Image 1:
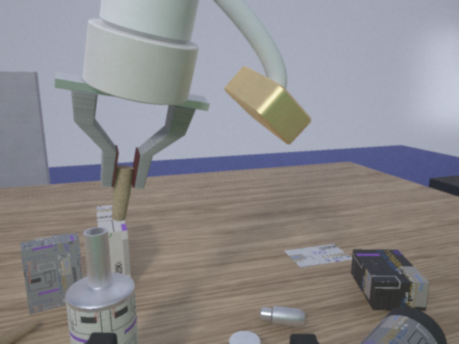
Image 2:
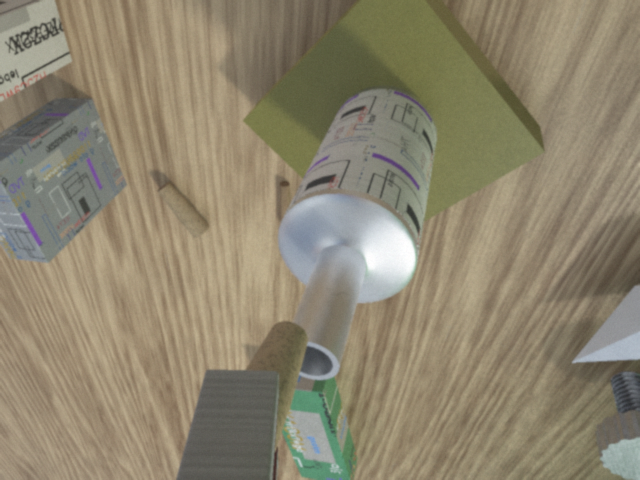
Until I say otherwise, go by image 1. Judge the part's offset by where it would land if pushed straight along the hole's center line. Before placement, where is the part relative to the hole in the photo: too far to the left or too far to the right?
It's too far to the right.
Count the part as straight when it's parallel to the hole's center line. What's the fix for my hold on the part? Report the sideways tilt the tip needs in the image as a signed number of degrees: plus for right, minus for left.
10°
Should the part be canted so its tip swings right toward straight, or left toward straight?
Right
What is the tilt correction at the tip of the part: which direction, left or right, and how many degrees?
Right, 10°
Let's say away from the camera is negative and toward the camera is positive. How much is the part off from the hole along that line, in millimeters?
-4 mm
